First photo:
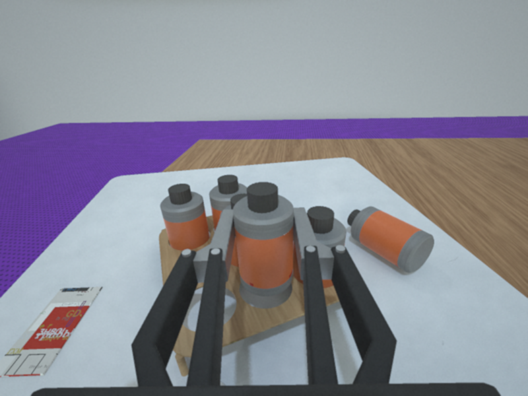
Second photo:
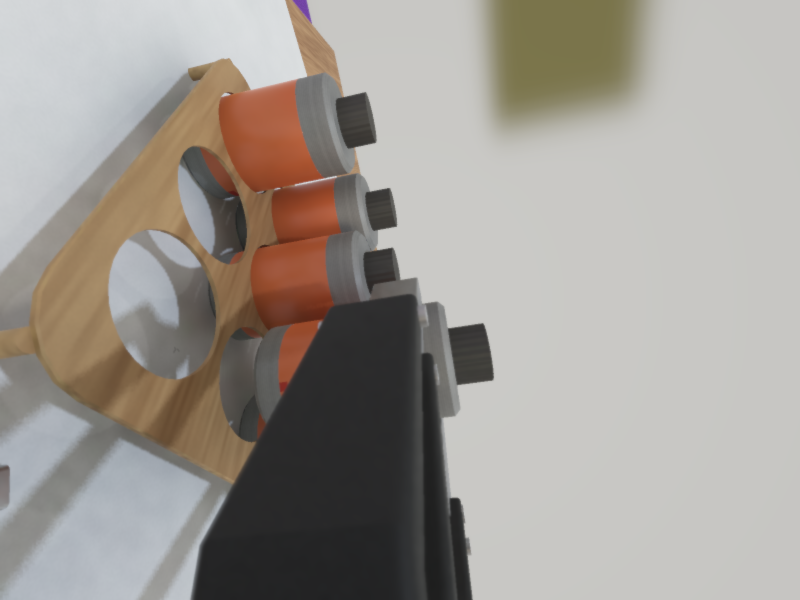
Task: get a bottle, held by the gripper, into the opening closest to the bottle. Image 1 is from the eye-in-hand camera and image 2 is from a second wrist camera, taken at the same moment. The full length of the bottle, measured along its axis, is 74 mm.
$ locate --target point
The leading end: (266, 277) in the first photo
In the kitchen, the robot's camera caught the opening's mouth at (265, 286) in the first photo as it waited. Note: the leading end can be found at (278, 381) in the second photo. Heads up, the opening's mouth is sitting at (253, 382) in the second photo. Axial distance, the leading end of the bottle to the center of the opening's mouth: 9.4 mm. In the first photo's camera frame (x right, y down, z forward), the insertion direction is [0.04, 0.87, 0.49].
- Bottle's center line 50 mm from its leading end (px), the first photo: (263, 221)
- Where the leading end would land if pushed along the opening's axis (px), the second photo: (254, 384)
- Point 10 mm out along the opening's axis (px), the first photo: (265, 276)
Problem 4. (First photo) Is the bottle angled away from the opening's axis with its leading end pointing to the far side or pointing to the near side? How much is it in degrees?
0.0°
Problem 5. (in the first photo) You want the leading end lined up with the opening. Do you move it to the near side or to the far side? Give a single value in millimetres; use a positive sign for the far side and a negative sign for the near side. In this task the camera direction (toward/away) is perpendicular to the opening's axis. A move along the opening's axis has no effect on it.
0.4
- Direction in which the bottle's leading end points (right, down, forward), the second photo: [-0.98, 0.16, 0.12]
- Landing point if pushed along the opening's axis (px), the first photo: (266, 286)
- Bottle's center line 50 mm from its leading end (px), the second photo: (416, 361)
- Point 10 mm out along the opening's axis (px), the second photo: (279, 378)
